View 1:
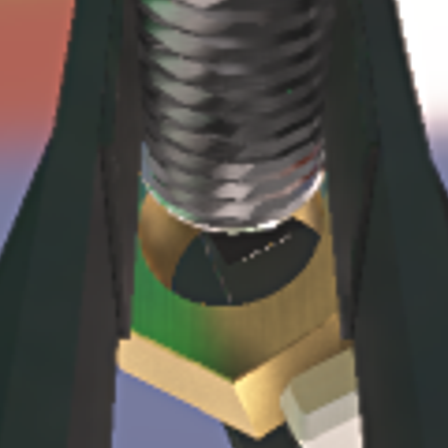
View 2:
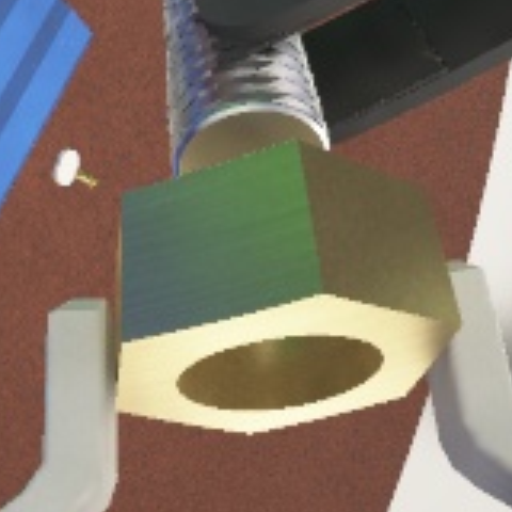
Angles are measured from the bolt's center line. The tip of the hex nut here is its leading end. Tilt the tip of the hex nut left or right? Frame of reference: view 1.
Right

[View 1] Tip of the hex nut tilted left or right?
Left

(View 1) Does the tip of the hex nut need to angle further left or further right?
Further right

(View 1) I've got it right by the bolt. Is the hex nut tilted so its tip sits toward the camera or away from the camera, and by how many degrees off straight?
Tip toward the camera, 5°
